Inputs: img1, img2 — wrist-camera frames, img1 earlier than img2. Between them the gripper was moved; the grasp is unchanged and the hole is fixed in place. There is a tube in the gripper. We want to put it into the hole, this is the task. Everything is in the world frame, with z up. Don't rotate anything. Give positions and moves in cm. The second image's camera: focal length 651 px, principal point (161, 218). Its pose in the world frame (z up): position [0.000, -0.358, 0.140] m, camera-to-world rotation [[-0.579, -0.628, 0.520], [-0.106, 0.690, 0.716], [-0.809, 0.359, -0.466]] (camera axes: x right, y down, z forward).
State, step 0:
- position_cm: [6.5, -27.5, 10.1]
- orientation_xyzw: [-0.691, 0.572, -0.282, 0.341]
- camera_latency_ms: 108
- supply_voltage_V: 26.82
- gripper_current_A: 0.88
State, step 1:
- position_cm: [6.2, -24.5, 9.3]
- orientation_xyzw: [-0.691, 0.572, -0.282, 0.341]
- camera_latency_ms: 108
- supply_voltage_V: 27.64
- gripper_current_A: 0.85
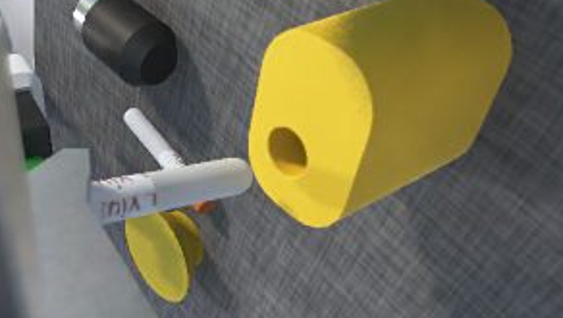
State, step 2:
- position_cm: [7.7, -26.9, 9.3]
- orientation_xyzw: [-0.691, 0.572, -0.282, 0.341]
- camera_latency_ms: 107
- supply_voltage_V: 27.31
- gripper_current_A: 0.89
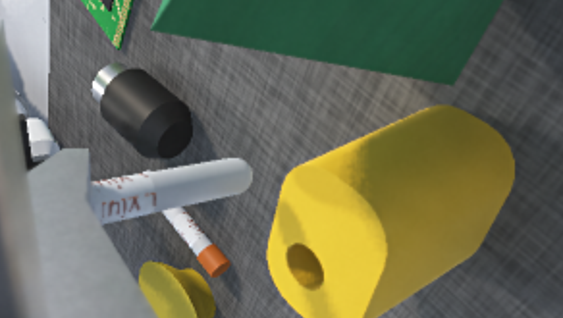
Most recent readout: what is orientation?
[-0.691, 0.572, -0.282, 0.341]
